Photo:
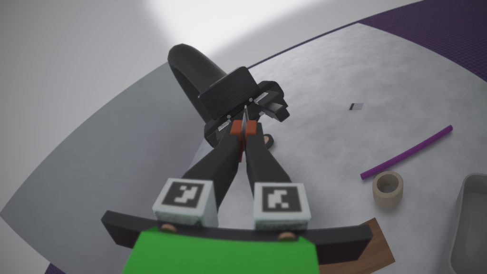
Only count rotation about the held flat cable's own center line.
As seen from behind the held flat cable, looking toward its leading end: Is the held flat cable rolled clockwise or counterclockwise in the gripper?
Counterclockwise
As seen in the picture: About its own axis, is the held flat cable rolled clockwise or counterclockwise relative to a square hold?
Counterclockwise
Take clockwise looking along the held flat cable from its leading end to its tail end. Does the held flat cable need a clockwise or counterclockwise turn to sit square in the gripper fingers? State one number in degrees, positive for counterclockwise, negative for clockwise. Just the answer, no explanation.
7
